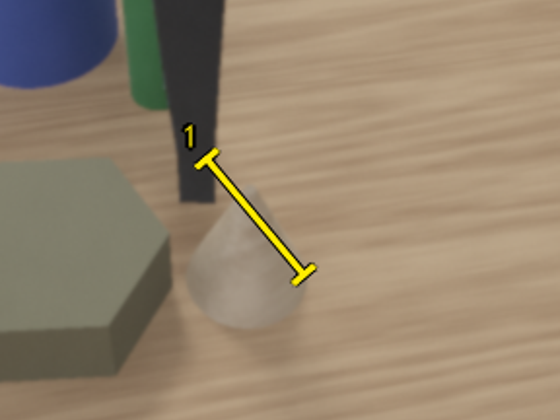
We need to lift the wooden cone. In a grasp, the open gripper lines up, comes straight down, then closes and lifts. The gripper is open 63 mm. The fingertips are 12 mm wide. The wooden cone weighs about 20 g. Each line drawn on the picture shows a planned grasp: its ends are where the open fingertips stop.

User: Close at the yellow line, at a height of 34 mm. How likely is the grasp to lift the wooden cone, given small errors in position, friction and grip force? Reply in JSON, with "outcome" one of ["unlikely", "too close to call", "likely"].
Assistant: {"outcome": "likely"}
